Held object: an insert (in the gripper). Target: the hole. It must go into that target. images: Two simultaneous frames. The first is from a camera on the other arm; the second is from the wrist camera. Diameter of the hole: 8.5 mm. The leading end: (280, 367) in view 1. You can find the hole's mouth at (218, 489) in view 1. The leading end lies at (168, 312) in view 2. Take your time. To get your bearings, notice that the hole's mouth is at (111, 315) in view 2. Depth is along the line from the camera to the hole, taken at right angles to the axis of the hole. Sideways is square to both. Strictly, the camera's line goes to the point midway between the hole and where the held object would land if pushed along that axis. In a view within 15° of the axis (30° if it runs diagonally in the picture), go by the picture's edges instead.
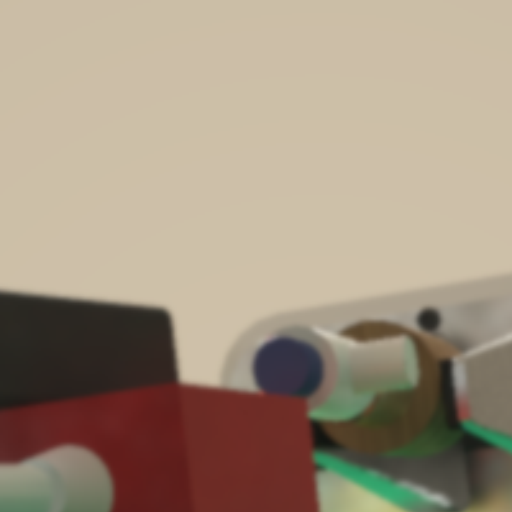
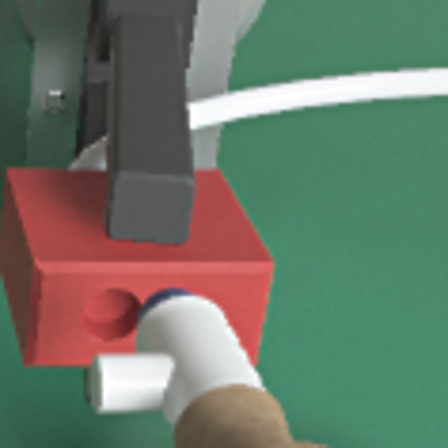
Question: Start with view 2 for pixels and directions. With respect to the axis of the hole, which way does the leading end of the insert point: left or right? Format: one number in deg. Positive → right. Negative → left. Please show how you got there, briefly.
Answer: Leading end at (168, 312)
20 mm back along its center line: (215, 404)
If it were straight, that would be at (208, 404)
The difference has a component of 6.4 px right
At about 9.41 px/mm, that's 6.4 / 9.41 = 0.7 mm
Its back end leans asin(0.7 / 20) = 2° that way, so its leading end points left
Answer: -2

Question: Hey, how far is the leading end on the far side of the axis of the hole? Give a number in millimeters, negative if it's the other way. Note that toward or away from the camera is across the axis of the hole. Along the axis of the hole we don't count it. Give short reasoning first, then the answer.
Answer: View 2: leading end at (168, 312), hole at (111, 315)
View 1: leading end at (280, 367), hole at (218, 489)
Let g be the gap along the axis, d the offset away from view 2's camera, and s the offset to the right in view 2
s ≈ 6.8 mm
In view 2 it looks 1.9 mm out along the axis: 0.53 g + 0.85 d - 0.03 s = 1.9
In view 1 it looks -14.4 mm across the axis (down is positive): 0.95 d - 0.33 s = -14.4
Solving: g = 24.5 mm, d = -12.8 mm
Answer: -12.8

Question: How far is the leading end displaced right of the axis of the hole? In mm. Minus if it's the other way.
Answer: 6.8
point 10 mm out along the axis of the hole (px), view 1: (254, 489)
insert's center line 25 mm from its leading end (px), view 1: (341, 380)
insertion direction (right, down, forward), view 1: [-0.34, 0.05, -0.94]
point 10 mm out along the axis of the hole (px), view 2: (125, 353)
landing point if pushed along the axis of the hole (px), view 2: (129, 222)
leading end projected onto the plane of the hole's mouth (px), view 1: (195, 352)
